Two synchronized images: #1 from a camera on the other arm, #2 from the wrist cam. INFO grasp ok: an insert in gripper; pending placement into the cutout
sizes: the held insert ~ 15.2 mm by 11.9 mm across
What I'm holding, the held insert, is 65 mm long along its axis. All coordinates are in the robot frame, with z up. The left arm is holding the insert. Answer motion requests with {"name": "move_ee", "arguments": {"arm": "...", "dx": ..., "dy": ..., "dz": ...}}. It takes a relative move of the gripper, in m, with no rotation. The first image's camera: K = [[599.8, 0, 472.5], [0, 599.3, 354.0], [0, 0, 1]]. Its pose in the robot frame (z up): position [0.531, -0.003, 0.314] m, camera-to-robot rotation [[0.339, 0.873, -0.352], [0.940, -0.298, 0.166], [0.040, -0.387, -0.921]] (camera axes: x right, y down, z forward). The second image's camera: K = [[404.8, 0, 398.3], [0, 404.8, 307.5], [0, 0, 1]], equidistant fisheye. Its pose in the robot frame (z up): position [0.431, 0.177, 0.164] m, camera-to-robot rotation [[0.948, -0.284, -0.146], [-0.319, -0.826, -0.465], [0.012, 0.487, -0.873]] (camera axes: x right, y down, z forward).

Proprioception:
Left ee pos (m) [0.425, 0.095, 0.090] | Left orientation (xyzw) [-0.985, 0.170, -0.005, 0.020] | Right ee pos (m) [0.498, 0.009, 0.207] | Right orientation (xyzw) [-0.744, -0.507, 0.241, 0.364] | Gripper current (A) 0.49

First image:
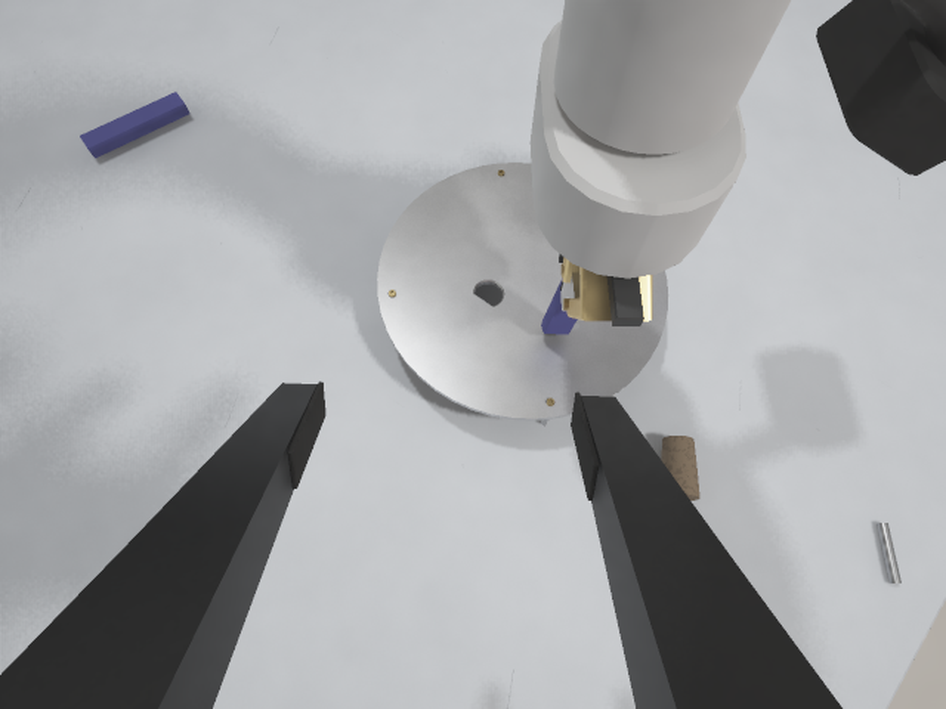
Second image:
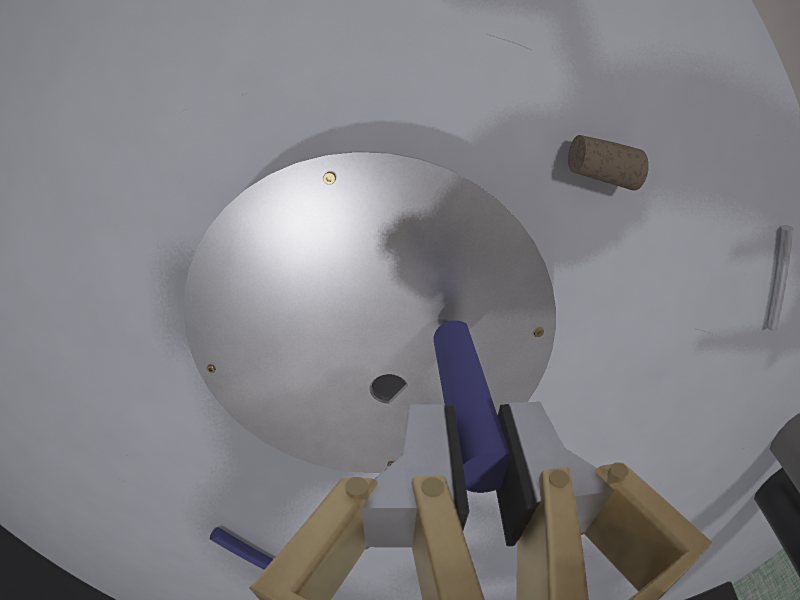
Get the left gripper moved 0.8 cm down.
{"name": "move_ee", "arguments": {"arm": "left", "dx": 0.000, "dy": 0.000, "dz": -0.008}}
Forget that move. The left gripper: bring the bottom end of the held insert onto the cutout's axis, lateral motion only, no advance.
{"name": "move_ee", "arguments": {"arm": "left", "dx": -0.034, "dy": -0.023, "dz": 0.000}}
